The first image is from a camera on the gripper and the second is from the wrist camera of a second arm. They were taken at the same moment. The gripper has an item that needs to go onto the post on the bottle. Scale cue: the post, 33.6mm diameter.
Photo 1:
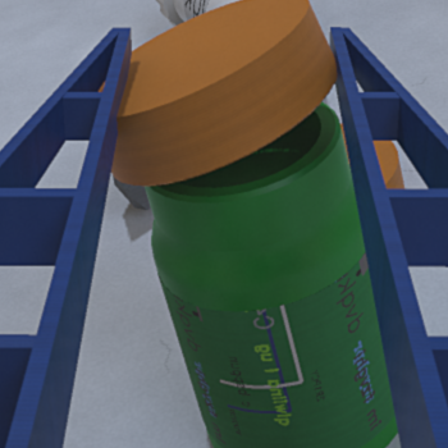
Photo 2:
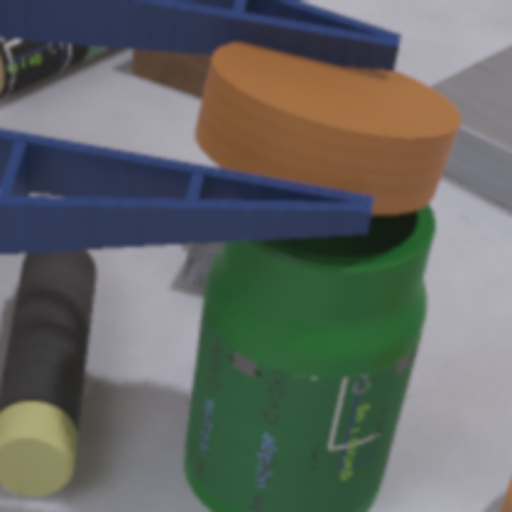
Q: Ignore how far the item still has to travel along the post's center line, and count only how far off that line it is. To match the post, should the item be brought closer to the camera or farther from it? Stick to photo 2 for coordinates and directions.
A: Closer
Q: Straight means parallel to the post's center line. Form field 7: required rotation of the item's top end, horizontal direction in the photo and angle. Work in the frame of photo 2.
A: Left, 6°
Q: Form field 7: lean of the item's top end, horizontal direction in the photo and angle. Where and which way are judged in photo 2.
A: Right, 6°
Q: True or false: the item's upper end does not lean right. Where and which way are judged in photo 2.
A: false
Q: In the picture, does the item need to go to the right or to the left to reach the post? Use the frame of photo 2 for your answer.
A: It needs to go to the right.
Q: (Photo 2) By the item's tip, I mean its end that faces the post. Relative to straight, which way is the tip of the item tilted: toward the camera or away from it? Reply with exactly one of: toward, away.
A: toward
